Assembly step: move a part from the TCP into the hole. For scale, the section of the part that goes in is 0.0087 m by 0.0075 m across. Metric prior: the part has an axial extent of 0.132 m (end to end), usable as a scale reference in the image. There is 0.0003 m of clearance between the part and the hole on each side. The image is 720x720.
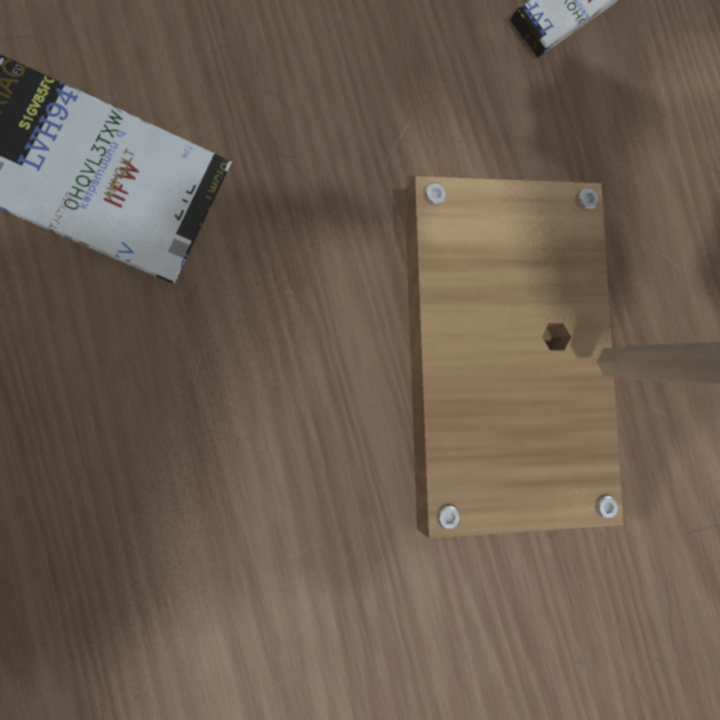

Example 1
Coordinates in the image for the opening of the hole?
(556, 336)
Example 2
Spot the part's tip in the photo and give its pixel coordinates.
(610, 361)
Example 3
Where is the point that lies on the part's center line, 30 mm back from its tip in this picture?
(692, 362)
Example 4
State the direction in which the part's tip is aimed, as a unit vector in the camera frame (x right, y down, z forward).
[-0.17, 0.00, 0.98]
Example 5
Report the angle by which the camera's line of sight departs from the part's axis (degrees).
33°
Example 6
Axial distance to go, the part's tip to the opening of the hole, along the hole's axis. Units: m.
0.0157 m
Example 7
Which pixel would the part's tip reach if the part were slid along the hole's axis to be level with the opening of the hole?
(578, 366)
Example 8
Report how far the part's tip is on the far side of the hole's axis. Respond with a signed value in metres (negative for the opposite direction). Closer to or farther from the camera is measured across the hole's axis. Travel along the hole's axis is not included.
0.0050
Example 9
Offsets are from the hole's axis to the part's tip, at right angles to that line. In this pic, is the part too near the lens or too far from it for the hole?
Too far
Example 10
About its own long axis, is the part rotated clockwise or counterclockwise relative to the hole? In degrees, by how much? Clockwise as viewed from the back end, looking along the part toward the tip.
Counterclockwise, 1°
